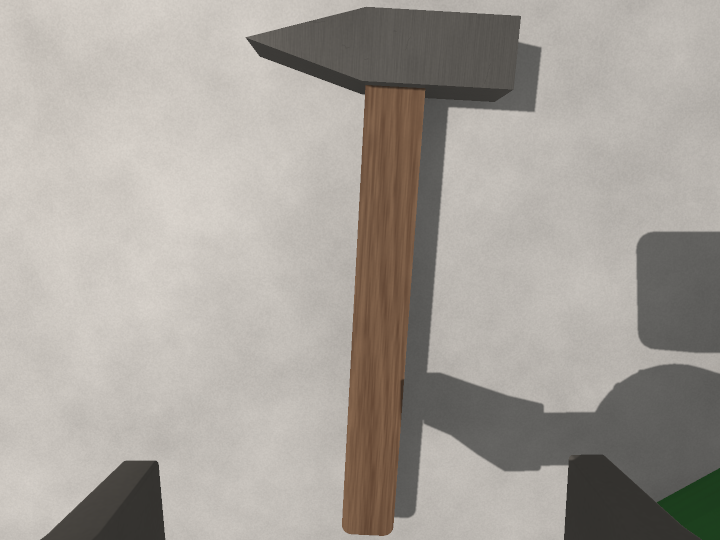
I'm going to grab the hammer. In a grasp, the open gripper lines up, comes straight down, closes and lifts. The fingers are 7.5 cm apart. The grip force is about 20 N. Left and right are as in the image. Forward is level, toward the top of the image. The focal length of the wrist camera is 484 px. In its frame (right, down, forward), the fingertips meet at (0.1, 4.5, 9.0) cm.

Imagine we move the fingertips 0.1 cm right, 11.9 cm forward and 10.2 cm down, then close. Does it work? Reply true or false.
false
